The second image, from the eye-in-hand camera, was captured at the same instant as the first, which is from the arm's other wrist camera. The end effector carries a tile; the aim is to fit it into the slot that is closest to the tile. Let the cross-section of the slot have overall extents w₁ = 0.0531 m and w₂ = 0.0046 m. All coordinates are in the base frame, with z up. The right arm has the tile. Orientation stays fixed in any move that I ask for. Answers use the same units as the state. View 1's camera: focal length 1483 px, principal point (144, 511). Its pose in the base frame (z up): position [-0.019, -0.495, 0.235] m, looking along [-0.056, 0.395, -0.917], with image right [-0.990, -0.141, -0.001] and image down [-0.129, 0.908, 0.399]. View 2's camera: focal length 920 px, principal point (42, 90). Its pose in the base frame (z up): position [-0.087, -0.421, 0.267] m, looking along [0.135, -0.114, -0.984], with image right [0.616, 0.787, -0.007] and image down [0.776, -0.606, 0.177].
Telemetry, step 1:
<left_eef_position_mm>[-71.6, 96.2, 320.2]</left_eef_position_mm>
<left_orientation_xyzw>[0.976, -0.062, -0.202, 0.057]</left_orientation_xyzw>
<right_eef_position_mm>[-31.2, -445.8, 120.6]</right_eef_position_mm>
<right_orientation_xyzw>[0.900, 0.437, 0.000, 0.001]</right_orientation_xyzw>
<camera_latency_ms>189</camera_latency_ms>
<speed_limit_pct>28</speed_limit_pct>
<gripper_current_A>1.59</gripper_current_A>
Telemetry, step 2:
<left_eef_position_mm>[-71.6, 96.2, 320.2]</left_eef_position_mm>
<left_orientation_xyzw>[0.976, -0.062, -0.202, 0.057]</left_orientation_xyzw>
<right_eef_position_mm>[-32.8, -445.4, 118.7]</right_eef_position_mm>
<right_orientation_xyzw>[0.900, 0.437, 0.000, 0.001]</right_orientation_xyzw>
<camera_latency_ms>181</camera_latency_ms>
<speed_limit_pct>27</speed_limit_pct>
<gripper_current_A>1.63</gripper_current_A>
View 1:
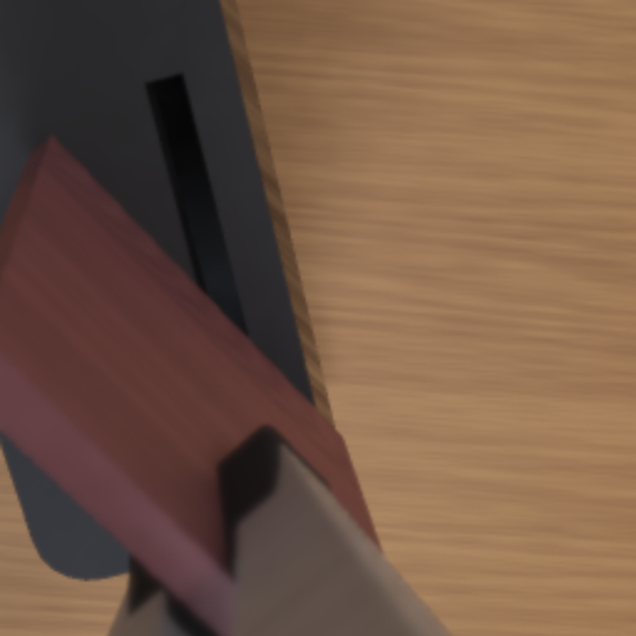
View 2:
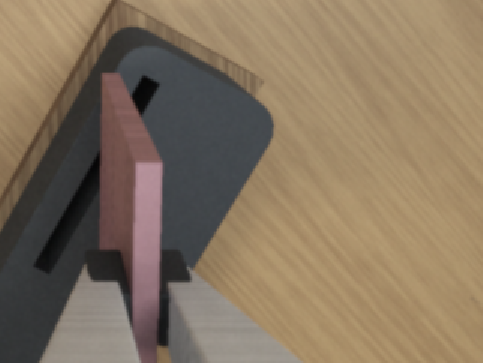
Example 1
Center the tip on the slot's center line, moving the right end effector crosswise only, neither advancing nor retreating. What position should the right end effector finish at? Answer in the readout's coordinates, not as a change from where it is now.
[-36.0, -446.9, 118.7]
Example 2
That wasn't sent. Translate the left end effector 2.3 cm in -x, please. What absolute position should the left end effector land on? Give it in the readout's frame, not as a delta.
[-94.6, 96.2, 320.2]
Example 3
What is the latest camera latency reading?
181 ms
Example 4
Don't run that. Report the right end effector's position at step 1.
[-31.2, -445.8, 120.6]
